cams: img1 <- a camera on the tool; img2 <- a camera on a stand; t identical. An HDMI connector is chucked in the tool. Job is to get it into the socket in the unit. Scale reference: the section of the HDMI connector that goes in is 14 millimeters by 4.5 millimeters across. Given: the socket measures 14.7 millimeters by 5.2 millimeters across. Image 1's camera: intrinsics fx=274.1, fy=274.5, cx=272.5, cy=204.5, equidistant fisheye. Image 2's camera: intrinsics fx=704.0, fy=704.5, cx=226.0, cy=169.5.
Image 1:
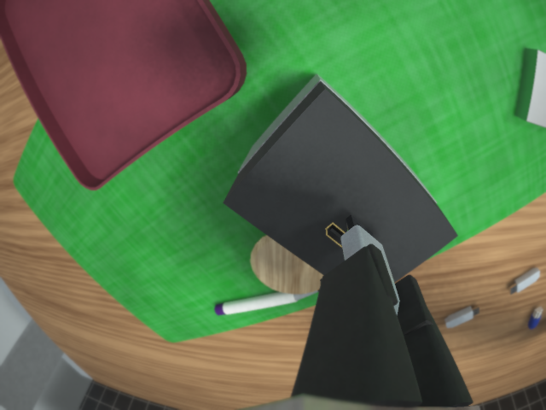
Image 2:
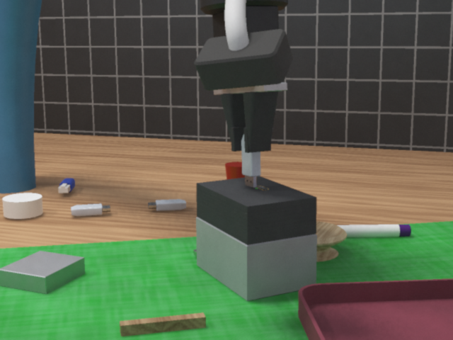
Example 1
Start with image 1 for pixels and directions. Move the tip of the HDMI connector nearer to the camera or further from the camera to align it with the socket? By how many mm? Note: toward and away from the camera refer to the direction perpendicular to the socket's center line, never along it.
further, 6 mm

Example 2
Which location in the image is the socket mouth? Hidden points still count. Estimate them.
(340, 237)

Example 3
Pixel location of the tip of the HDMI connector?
(357, 226)

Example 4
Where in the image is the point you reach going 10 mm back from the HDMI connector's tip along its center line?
(362, 243)

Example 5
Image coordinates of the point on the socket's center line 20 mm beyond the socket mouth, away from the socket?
(344, 270)

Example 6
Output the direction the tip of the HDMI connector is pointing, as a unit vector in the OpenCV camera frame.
[0.07, -0.55, 0.83]

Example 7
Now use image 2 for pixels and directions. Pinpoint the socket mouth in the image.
(262, 187)

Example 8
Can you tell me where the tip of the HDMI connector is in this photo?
(251, 186)

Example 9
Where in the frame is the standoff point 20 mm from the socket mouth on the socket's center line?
(262, 163)

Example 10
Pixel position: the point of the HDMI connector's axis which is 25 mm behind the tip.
(251, 155)

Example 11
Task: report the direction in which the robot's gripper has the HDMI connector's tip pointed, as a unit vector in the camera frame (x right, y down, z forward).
[0.03, 0.99, 0.14]

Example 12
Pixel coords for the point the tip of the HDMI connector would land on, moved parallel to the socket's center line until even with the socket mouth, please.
(251, 189)

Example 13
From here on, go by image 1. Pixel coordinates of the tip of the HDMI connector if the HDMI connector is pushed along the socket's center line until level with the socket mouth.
(357, 223)
